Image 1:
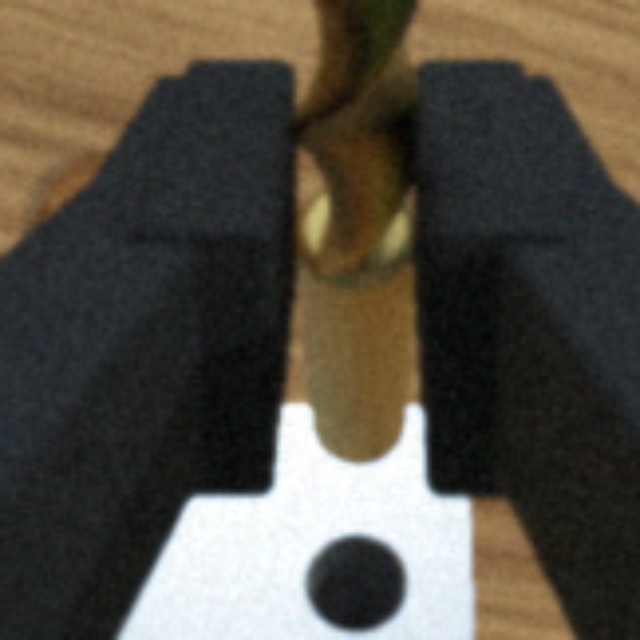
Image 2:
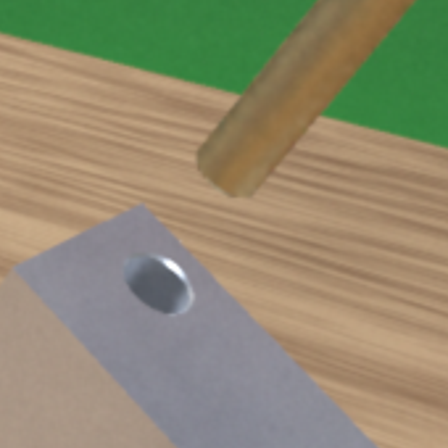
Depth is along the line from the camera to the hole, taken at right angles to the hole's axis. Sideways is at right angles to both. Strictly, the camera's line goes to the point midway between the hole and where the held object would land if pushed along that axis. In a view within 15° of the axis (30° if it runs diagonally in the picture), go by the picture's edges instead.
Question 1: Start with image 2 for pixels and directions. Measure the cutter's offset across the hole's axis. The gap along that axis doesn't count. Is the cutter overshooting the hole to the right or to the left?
left
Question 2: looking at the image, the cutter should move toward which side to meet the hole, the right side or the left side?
the right side
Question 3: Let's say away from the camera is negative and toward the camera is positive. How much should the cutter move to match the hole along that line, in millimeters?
-5.9 mm
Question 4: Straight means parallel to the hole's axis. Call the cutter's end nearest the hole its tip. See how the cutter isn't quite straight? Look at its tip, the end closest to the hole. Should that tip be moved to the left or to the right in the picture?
Right
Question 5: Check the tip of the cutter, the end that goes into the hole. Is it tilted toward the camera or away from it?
Toward the camera
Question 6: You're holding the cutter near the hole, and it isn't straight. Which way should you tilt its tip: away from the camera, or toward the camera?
away
